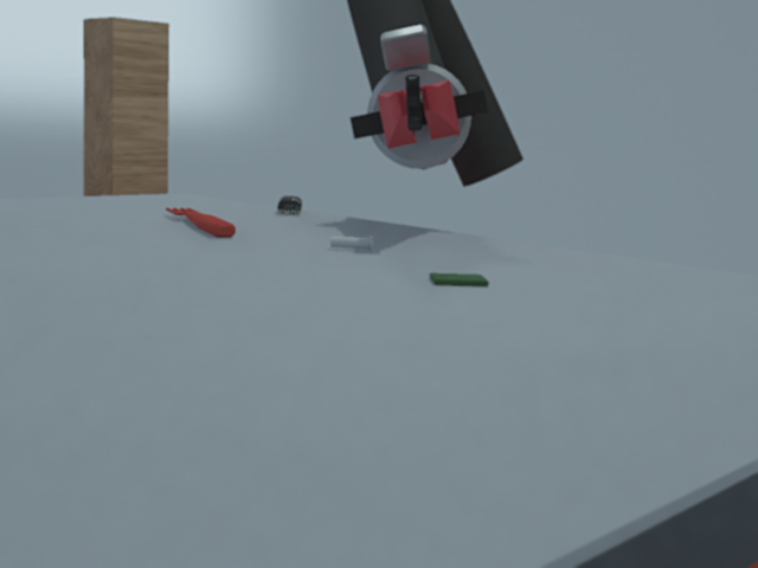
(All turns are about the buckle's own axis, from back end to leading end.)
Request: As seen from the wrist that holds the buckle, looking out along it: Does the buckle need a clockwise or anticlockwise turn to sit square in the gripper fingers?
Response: Clockwise

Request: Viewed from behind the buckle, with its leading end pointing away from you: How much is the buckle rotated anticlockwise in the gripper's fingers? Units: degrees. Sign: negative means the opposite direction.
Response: 8.1
